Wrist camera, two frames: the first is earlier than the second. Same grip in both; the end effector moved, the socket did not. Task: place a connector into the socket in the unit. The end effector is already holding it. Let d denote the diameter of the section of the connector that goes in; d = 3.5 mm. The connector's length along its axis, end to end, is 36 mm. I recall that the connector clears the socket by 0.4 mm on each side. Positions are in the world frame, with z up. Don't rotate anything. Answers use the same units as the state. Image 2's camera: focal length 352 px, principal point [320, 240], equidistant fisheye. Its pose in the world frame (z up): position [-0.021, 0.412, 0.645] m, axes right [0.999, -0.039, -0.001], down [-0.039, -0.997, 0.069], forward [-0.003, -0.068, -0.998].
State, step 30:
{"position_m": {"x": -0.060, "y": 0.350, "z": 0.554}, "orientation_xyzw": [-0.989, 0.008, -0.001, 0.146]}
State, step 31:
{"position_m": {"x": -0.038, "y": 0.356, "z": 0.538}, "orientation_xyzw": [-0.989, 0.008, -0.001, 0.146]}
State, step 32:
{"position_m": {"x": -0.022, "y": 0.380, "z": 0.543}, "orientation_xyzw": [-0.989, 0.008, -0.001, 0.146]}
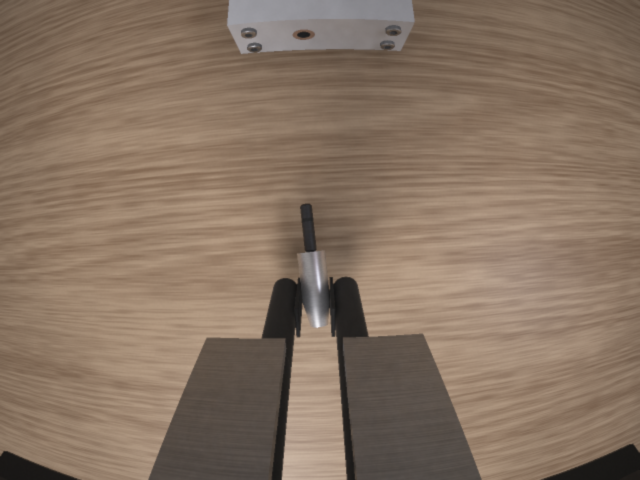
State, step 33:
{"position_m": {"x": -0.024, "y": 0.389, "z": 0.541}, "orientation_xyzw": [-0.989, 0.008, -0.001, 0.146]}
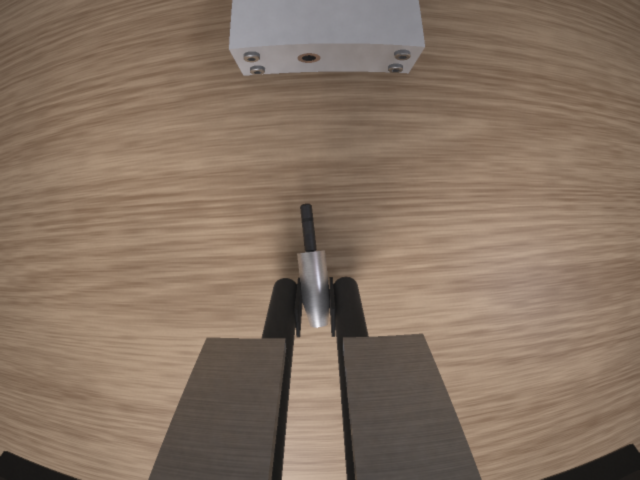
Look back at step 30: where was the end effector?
{"x": -0.060, "y": 0.350, "z": 0.554}
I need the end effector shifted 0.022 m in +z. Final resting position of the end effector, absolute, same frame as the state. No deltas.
{"x": -0.024, "y": 0.389, "z": 0.563}
